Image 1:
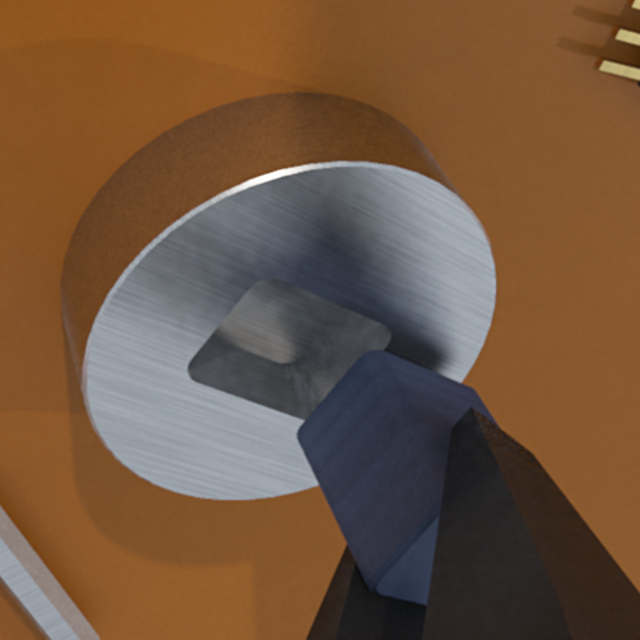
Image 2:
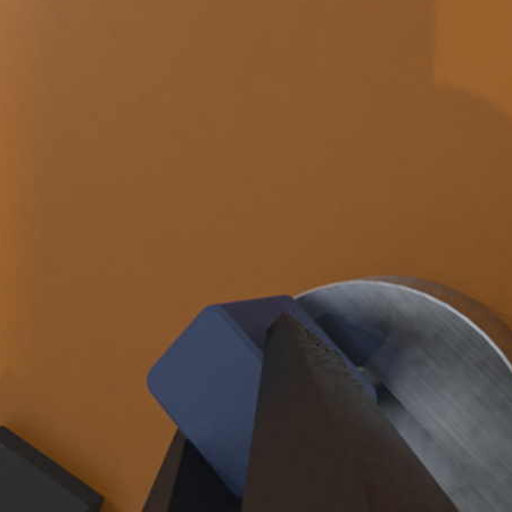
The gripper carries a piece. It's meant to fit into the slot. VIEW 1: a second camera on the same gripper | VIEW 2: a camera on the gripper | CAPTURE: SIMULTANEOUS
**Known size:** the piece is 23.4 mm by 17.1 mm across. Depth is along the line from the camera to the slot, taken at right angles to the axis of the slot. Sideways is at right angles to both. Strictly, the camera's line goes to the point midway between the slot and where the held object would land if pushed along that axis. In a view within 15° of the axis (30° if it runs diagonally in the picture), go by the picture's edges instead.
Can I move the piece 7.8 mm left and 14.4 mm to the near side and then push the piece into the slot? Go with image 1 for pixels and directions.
Yes. It's already straight, so go ahead.
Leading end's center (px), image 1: (387, 411)
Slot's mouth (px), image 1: (292, 353)
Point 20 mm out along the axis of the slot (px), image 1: (343, 463)
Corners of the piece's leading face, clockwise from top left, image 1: (367, 347), (474, 391), (405, 469), (294, 432)
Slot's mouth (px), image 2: (376, 455)
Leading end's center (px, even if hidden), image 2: (300, 378)
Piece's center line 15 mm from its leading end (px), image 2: (260, 390)
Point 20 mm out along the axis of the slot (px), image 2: (335, 484)
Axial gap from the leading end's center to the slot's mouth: 3.9 mm
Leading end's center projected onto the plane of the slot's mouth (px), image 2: (308, 374)
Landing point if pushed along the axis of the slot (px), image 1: (377, 391)

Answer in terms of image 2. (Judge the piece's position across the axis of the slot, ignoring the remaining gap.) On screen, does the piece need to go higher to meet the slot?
No
